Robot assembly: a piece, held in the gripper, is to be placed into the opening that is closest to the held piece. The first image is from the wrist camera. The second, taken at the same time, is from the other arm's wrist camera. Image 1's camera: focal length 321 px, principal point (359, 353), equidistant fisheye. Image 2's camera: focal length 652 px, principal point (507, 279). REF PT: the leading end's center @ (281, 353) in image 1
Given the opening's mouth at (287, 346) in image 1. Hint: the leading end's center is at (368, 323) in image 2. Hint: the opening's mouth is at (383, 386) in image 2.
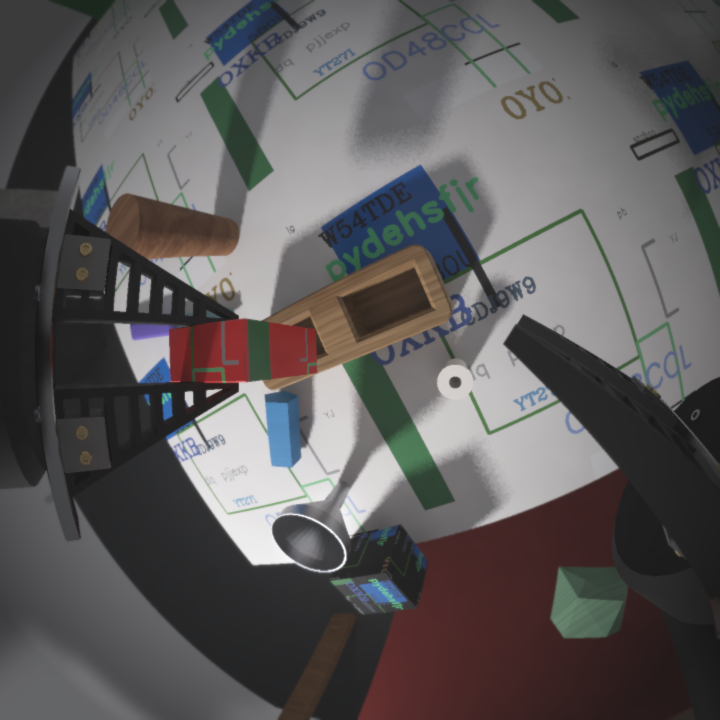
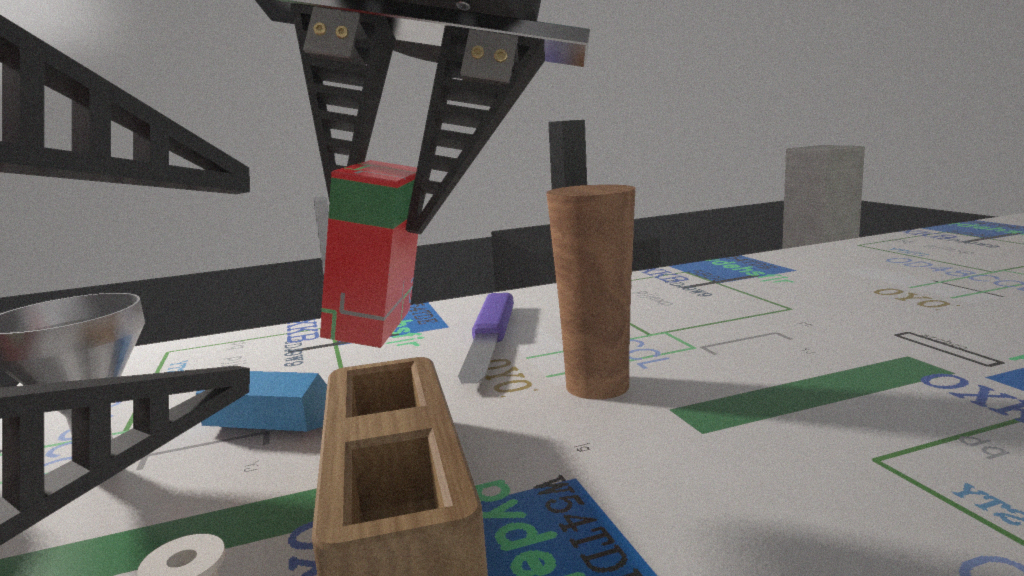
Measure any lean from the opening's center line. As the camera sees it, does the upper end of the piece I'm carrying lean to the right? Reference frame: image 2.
Yes
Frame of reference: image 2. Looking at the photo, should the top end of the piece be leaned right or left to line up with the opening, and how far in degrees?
Left, 11°
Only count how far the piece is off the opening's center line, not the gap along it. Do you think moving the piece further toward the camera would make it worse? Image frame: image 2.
Yes
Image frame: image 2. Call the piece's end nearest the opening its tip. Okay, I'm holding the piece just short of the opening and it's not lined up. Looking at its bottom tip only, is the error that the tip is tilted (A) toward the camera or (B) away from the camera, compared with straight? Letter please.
B
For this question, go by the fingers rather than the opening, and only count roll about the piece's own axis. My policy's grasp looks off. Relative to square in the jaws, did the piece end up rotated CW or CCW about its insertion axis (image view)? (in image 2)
CCW
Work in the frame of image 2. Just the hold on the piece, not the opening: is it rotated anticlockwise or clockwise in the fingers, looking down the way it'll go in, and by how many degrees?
Anticlockwise, 3°
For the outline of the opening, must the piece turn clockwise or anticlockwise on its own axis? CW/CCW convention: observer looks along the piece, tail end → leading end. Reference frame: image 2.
anticlockwise
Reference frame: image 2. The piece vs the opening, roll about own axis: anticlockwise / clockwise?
clockwise
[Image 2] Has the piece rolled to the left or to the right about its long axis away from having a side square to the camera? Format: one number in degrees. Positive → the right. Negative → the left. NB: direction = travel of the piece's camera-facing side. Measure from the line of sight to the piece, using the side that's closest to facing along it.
-15
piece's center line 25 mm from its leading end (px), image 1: (251, 353)
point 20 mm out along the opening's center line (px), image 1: (269, 353)
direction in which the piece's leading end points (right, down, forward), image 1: [0.30, 0.00, 0.95]
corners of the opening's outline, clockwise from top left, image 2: (351, 371), (410, 363), (420, 404), (351, 414)
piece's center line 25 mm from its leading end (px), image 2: (374, 256)
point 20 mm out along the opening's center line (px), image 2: (377, 338)
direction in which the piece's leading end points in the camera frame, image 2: [-0.15, 0.95, 0.27]
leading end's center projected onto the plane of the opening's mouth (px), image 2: (377, 402)
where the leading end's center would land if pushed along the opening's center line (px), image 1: (308, 342)
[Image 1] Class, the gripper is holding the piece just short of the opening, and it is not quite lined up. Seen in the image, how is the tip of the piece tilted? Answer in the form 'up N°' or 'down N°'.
down 12°
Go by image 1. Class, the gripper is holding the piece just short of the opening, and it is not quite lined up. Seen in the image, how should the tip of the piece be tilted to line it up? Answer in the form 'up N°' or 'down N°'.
up 12°
